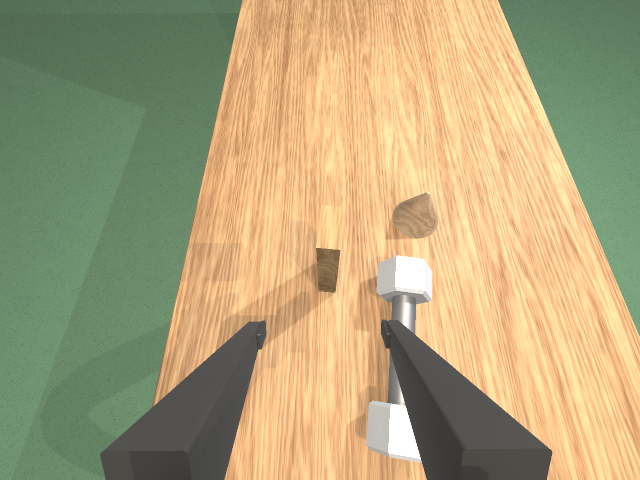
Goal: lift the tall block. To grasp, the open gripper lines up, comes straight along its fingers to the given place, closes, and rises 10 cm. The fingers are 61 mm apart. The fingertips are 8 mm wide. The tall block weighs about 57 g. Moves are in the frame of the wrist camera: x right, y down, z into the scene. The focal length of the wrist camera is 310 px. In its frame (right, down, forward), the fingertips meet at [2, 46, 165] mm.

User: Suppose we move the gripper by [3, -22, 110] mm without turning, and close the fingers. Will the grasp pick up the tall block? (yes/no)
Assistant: no

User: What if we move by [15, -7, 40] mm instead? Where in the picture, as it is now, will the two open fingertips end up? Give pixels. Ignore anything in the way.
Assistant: [299, 299] and [391, 298]

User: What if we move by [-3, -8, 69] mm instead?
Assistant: [278, 290] and [359, 289]

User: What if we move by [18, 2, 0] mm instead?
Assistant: [299, 331] and [414, 330]

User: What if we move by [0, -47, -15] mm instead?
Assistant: [260, 238] and [387, 236]
